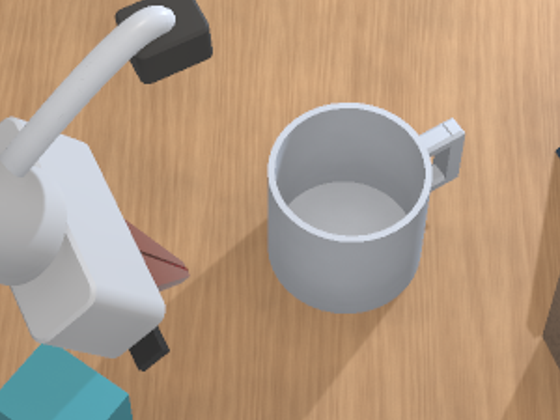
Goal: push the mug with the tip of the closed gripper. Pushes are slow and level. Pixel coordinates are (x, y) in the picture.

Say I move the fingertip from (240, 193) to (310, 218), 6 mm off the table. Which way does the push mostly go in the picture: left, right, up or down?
right

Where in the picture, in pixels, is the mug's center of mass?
(355, 210)

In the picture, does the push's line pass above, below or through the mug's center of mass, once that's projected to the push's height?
Through it

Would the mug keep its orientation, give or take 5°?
Yes.
